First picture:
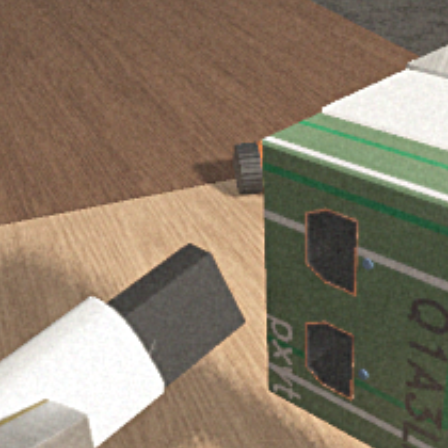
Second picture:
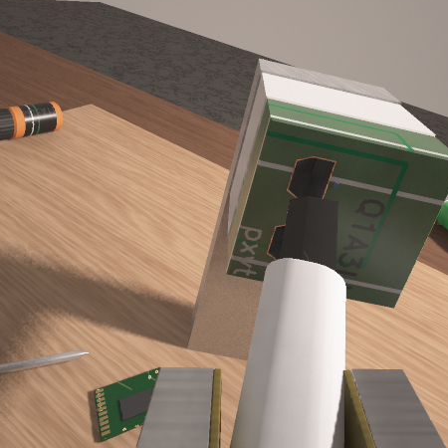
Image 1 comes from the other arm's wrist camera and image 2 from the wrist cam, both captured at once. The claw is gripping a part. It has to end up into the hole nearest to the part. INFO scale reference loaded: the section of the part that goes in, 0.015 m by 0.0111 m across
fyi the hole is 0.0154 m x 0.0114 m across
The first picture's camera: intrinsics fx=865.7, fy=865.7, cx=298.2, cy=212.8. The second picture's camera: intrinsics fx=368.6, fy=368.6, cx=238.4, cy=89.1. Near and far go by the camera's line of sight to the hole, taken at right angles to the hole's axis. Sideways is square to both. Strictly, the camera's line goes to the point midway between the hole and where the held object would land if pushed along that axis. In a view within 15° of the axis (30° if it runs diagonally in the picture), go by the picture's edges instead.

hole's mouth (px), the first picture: (330, 248)
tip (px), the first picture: (212, 278)

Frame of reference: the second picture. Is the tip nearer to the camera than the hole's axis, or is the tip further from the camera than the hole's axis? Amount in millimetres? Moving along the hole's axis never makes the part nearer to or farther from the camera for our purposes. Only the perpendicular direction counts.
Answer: nearer, 6.1 mm
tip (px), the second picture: (311, 217)
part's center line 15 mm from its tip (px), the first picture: (140, 333)
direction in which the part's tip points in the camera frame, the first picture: [0.73, -0.56, 0.40]

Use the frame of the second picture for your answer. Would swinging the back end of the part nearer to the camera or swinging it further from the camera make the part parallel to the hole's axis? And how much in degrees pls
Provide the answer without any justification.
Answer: nearer, 10°

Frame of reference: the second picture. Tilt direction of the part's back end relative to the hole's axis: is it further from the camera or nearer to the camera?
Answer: further
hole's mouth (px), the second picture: (310, 179)

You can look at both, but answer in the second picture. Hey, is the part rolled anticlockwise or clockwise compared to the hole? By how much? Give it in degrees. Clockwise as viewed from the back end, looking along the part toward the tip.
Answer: anticlockwise, 12°

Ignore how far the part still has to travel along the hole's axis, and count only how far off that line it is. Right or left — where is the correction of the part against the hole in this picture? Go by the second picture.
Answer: Right

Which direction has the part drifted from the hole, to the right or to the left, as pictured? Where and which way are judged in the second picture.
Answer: It has drifted to the left.

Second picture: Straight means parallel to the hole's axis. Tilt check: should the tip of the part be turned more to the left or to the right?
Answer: left

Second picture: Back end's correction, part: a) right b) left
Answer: a
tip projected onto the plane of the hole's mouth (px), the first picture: (308, 221)
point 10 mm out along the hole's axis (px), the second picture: (315, 197)
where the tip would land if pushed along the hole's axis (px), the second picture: (297, 165)

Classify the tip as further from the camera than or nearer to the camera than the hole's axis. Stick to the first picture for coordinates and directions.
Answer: further
